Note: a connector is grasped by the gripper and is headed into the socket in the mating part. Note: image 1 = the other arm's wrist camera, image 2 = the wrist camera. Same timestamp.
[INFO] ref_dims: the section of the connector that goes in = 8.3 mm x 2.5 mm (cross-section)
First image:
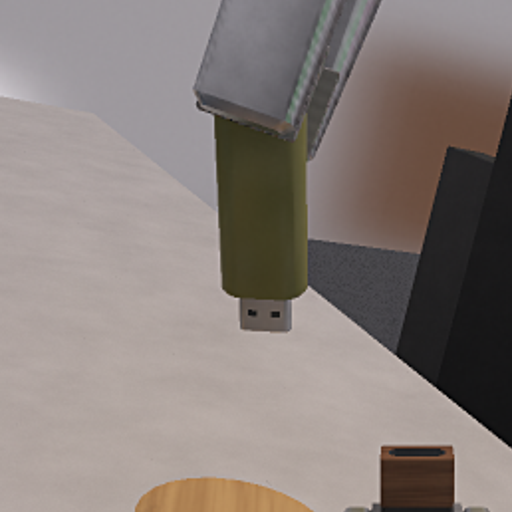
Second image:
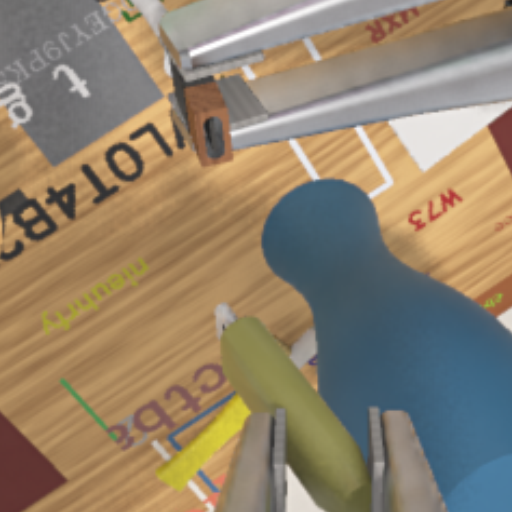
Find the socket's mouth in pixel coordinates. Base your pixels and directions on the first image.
[417, 452]
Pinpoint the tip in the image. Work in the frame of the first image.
[265, 328]
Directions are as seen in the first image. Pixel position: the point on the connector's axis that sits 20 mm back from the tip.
[262, 211]
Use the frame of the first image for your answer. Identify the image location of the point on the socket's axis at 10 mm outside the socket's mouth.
[417, 391]
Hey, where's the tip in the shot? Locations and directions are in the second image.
[222, 320]
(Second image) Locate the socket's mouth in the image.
[214, 138]
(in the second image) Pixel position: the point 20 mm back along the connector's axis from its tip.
[278, 396]
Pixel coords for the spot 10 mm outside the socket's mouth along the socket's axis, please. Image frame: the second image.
[228, 173]
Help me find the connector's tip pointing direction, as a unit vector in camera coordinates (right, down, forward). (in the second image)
[-0.54, -0.51, 0.67]
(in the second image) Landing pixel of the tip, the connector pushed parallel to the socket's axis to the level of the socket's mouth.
[198, 248]
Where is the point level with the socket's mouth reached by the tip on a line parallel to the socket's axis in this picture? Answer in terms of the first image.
[268, 439]
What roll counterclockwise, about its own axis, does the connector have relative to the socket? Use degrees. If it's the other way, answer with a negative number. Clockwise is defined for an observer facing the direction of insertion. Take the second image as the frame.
-3
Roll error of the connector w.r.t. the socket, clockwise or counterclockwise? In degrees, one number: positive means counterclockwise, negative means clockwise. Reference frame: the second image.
-3
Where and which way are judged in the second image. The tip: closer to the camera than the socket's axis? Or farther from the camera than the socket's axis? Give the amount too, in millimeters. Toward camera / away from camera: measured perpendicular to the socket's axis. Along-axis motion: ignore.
23.0 mm farther
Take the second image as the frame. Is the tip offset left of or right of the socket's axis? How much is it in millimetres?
9.2 mm left
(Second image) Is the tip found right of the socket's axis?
no
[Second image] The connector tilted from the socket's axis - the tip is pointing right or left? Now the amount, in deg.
13° left
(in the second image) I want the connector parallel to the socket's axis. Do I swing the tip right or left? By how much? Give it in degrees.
13° right
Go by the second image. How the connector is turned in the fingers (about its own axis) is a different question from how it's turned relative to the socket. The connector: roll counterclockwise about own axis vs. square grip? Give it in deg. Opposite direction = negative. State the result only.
0
